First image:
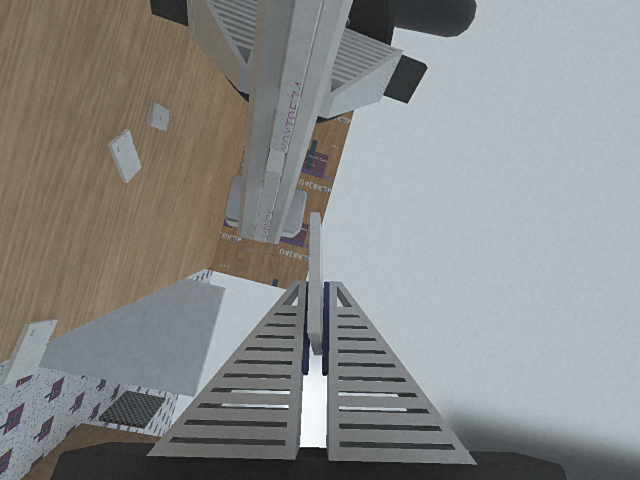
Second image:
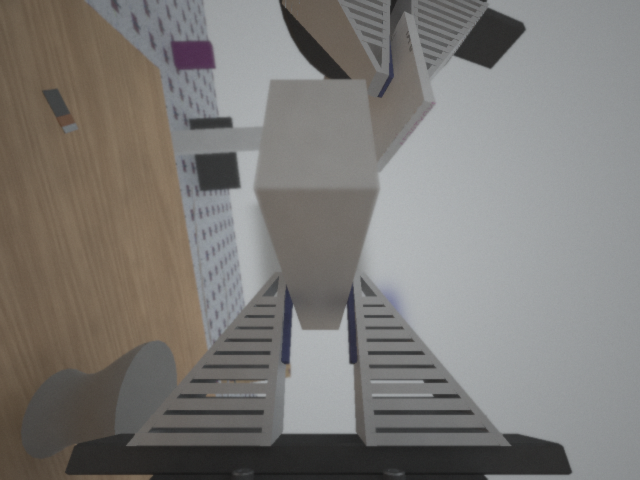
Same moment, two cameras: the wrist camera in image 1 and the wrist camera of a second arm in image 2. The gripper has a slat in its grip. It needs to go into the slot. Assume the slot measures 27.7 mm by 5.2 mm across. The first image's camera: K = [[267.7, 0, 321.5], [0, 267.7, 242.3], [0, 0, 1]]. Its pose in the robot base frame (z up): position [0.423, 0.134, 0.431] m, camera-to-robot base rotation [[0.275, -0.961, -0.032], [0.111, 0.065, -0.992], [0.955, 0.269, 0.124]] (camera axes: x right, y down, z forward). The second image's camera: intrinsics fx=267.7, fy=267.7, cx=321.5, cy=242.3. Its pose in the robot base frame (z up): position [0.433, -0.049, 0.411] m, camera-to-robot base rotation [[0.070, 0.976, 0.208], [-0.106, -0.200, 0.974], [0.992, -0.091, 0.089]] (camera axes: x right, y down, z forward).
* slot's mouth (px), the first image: (264, 214)
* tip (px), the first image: (317, 233)
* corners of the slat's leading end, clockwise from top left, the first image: (310, 212), (319, 211), (322, 251), (315, 251)
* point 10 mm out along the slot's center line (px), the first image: (260, 234)
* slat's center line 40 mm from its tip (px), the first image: (316, 335)
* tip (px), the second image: (398, 142)
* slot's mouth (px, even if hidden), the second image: (321, 151)
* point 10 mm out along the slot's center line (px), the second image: (321, 126)
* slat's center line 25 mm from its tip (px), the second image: (390, 86)
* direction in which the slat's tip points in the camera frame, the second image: [-0.03, 0.89, -0.46]
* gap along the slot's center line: 4.5 mm
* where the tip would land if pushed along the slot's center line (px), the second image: (401, 153)
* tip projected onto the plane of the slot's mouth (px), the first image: (317, 224)
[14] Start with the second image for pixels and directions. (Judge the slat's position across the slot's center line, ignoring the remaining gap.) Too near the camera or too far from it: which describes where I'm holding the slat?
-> Too far from it.
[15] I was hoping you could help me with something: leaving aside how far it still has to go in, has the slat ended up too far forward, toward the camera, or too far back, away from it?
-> back
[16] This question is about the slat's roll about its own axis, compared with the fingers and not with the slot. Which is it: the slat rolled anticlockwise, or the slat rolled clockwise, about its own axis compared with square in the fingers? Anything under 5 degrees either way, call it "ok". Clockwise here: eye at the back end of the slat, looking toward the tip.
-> ok
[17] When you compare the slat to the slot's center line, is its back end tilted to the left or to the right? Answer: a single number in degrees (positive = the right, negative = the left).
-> 2
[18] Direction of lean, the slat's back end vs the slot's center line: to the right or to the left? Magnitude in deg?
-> right, 2 degrees
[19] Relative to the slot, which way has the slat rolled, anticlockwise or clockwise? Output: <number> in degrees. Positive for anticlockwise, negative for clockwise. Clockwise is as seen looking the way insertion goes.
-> 20
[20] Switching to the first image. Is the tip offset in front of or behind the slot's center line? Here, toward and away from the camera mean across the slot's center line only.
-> behind
